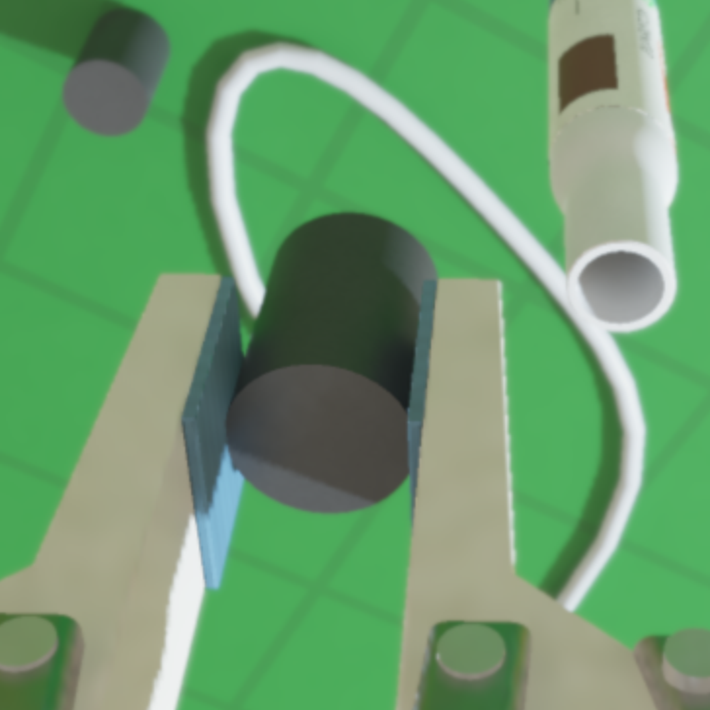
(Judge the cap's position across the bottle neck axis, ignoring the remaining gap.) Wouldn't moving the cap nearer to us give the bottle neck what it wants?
No
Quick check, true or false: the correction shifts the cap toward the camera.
False
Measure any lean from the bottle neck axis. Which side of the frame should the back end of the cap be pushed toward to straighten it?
Right
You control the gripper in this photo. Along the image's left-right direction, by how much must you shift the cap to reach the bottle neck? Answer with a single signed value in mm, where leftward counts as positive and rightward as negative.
-27.5 mm
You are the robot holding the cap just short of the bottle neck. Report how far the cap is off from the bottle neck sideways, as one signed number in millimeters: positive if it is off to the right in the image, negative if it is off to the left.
-27.5 mm
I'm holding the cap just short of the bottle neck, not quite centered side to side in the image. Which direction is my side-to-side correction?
Rightward.
